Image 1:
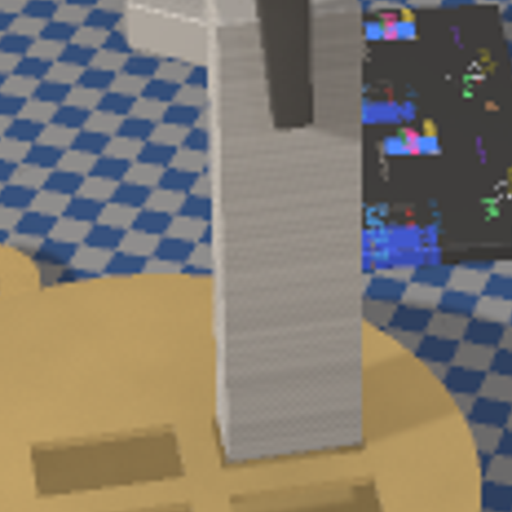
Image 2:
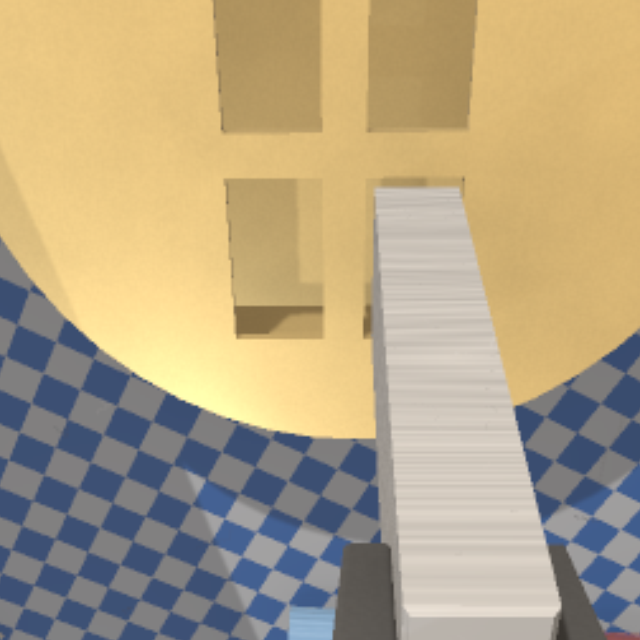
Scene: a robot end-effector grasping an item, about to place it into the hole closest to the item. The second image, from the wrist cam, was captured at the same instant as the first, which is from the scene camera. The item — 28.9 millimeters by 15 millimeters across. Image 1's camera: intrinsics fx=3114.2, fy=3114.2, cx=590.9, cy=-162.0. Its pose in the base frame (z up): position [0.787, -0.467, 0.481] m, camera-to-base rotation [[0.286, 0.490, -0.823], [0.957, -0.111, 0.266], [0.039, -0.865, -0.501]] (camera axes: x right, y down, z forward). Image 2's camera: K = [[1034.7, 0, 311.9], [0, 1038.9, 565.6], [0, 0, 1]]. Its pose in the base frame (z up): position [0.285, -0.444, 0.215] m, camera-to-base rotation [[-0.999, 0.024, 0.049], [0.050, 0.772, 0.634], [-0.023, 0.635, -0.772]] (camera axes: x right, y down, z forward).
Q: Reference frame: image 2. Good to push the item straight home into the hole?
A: Yes. It's lined up and straight, so guide it straight in.
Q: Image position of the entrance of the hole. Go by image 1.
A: (288, 434)
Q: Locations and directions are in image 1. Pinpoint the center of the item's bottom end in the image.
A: (288, 432)
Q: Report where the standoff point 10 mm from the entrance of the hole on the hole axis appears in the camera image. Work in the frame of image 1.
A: (287, 398)
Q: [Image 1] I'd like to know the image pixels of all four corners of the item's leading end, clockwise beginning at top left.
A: (221, 421), (345, 404), (357, 444), (231, 462)
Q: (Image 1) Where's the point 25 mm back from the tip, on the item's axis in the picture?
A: (287, 342)
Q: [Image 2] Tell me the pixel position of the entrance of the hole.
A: (411, 262)
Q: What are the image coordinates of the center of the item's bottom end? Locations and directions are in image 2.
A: (412, 263)
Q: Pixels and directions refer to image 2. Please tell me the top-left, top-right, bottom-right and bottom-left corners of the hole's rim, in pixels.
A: (366, 177), (464, 177), (452, 338), (363, 338)
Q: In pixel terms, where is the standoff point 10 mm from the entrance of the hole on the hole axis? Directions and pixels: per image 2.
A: (414, 285)
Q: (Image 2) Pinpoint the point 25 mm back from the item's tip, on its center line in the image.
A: (420, 324)
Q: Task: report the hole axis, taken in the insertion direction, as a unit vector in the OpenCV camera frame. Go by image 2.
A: [0.02, -0.64, 0.77]
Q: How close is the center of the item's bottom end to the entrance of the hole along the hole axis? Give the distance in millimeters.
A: 0 mm
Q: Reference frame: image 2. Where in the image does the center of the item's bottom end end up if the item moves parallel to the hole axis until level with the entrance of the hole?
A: (412, 263)
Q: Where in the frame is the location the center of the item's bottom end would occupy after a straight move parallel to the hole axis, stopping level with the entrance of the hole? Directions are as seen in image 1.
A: (288, 433)
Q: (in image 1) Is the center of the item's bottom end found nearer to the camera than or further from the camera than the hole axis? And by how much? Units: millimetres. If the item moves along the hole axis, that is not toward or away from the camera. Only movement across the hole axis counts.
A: 0 mm
